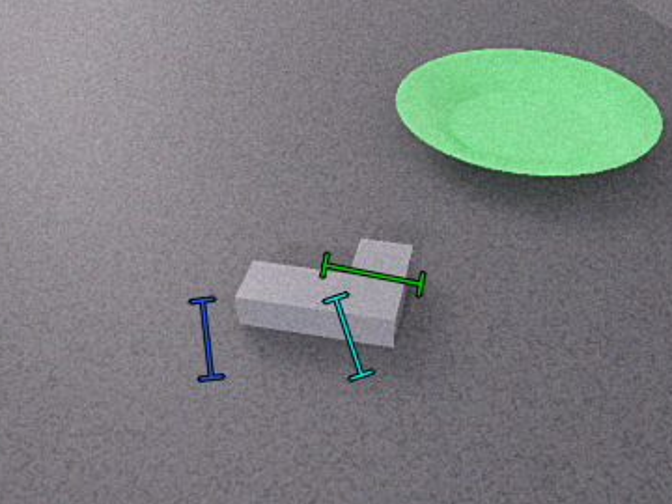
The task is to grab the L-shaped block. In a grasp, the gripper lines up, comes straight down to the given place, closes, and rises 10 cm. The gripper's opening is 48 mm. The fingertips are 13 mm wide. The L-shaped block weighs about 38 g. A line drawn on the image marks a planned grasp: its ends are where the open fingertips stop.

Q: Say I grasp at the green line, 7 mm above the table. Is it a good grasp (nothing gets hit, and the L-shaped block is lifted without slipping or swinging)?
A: Yes.
